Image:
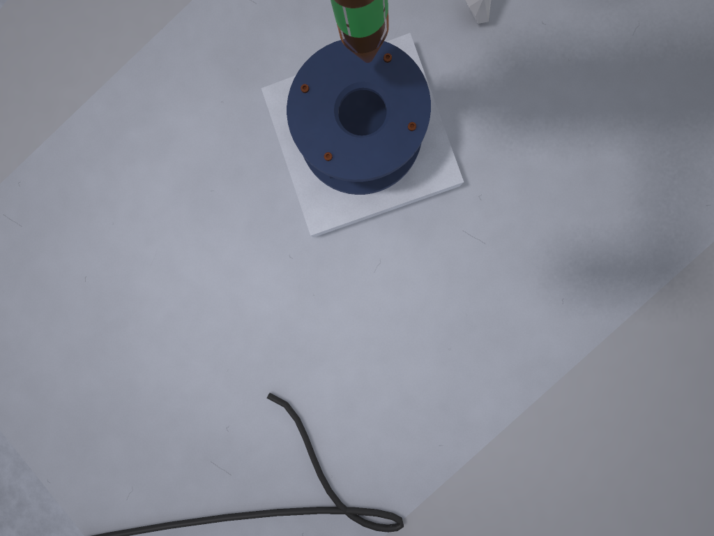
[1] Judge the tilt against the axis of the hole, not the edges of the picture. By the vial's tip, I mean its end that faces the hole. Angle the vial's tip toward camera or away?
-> toward

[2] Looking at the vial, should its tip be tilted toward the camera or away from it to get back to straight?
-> toward

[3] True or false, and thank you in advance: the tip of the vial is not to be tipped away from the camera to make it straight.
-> True

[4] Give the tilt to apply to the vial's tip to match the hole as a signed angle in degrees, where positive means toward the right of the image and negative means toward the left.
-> -5°

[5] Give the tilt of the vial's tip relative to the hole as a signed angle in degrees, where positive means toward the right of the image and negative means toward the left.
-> +5°

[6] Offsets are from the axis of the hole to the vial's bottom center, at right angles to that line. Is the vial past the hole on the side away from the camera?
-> Yes

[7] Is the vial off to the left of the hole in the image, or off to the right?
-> It's off to the right.
